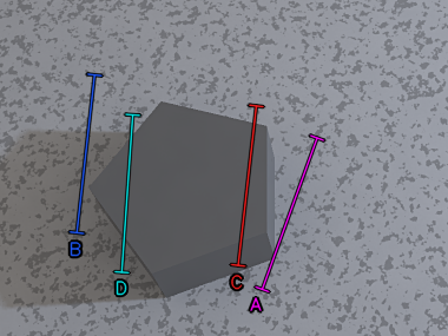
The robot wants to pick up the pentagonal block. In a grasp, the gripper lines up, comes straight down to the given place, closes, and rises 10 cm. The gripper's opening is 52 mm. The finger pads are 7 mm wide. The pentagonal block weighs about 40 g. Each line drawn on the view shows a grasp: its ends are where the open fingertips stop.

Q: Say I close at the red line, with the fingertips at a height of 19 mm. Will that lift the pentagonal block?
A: Yes
